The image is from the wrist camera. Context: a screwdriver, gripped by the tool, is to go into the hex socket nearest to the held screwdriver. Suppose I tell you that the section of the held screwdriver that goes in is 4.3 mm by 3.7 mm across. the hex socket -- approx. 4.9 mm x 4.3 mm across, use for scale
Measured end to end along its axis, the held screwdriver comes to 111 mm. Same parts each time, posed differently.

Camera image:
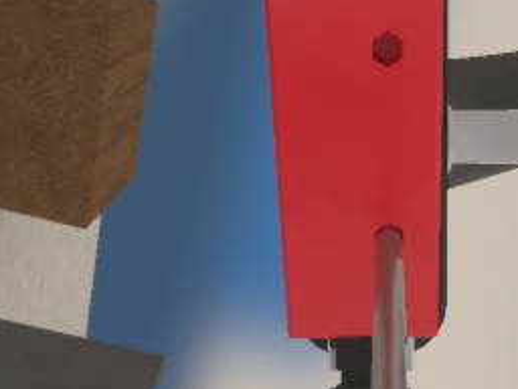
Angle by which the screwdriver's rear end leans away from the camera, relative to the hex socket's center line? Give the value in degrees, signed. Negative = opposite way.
2

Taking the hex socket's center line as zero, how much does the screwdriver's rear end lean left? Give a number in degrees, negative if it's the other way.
1

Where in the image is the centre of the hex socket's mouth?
(389, 238)

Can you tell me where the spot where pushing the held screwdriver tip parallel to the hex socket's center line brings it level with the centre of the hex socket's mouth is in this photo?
(388, 225)

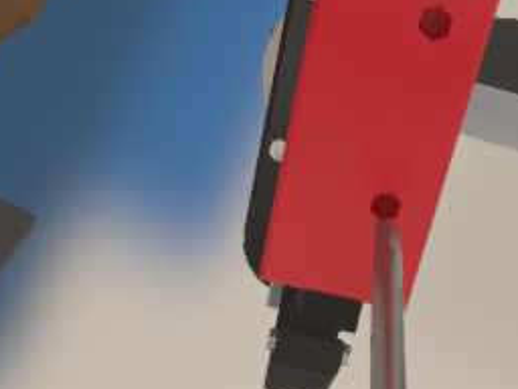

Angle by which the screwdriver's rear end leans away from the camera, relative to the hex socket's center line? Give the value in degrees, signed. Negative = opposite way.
0

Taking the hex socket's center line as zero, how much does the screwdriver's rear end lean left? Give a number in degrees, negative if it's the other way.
0

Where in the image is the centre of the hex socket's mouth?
(385, 207)

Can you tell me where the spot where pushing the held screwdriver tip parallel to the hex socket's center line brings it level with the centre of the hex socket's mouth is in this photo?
(386, 207)

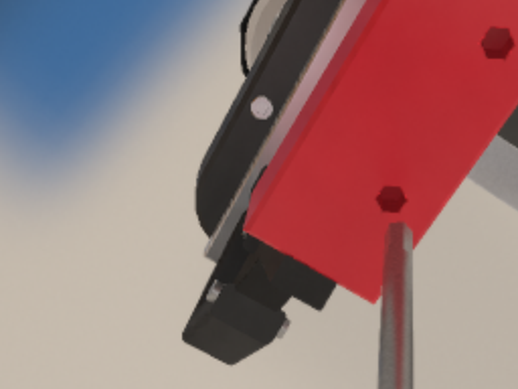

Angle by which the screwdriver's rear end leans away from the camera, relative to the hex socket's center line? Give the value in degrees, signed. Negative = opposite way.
-1

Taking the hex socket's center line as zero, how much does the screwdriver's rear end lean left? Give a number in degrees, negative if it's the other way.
1

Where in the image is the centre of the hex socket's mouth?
(391, 200)

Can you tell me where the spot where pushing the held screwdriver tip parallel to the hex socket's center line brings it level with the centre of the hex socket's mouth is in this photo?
(397, 205)

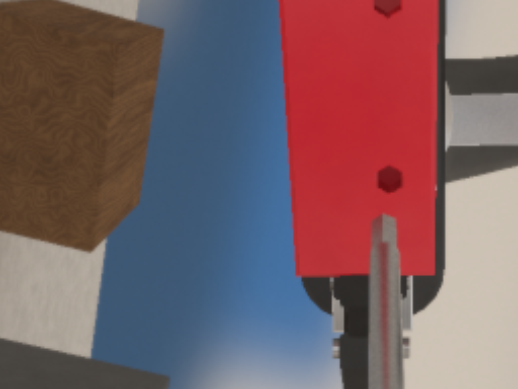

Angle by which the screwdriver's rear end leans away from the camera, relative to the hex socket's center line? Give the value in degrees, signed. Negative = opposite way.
6

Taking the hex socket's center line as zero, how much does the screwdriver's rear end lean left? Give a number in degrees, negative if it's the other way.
0

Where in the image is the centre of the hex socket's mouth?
(389, 180)

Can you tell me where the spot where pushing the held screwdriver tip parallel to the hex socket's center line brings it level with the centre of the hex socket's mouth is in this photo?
(383, 177)

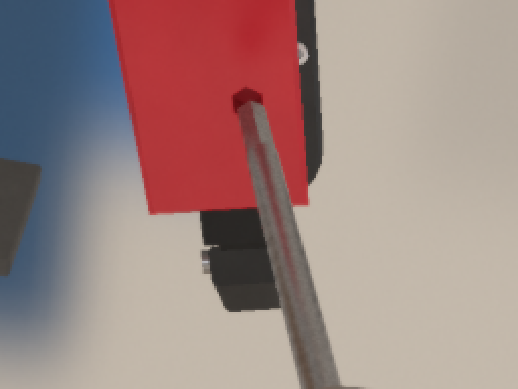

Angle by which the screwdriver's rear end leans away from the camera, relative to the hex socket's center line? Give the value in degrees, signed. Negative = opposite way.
7

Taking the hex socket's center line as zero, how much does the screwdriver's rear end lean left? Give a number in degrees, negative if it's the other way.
-7

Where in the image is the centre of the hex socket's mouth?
(247, 104)

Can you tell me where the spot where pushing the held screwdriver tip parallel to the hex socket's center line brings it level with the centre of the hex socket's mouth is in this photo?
(249, 76)

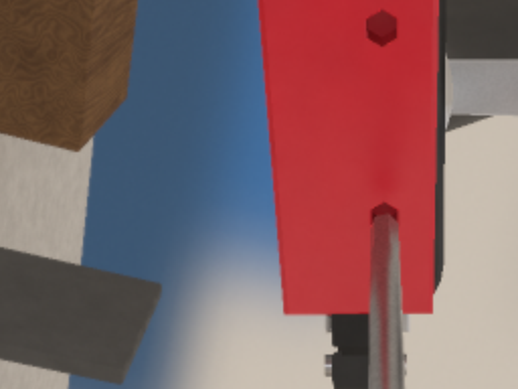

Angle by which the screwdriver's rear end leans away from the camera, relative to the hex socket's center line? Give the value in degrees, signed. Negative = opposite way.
0

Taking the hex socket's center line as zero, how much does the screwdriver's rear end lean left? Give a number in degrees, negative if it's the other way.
0

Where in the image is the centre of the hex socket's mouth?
(384, 218)

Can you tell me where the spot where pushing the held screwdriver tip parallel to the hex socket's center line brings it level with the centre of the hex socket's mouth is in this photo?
(384, 205)
